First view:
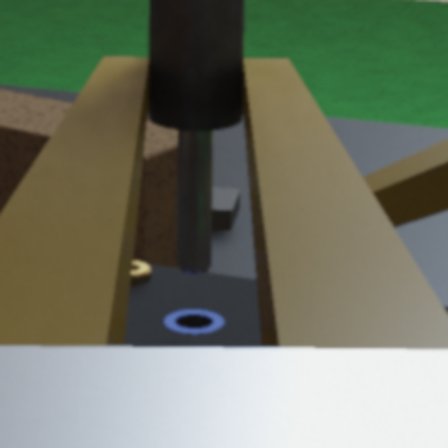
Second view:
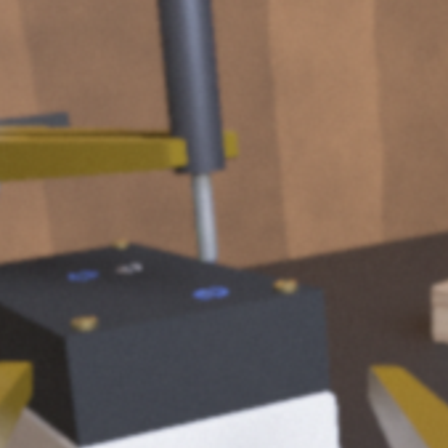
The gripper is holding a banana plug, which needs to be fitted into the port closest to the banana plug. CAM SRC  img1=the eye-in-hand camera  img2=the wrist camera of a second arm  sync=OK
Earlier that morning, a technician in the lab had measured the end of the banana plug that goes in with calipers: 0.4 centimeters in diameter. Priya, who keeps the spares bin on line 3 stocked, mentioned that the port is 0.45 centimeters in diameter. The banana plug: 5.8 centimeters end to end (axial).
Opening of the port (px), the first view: (194, 321)
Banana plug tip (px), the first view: (193, 269)
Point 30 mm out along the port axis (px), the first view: (197, 69)
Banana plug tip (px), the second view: (208, 262)
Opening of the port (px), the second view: (210, 293)
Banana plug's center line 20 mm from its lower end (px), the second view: (198, 160)
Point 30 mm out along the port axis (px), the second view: (196, 142)
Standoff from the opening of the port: 6.4 mm
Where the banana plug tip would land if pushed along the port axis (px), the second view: (211, 293)
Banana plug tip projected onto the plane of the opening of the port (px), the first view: (193, 321)

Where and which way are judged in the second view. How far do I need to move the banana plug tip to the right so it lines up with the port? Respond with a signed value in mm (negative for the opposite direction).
-0.1
